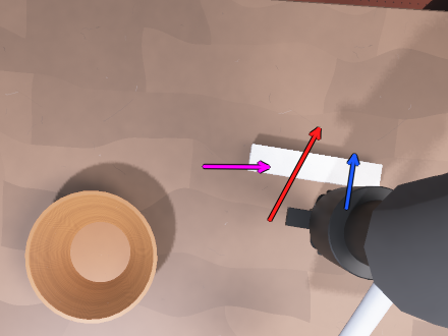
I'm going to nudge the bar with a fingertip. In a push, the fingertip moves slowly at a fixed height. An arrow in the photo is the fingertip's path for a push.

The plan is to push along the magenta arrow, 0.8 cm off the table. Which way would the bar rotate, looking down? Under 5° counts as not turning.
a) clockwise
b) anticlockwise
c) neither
c
